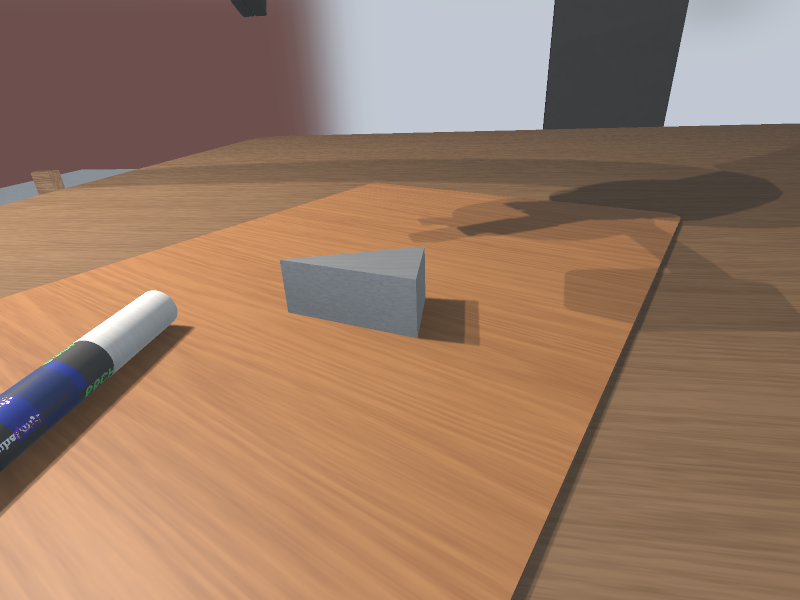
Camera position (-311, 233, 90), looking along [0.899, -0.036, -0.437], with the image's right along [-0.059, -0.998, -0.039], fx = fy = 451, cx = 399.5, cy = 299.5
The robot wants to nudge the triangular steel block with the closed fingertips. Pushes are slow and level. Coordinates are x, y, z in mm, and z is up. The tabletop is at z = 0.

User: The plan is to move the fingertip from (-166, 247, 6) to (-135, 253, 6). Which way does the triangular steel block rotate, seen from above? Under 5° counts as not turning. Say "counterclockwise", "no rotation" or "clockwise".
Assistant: clockwise
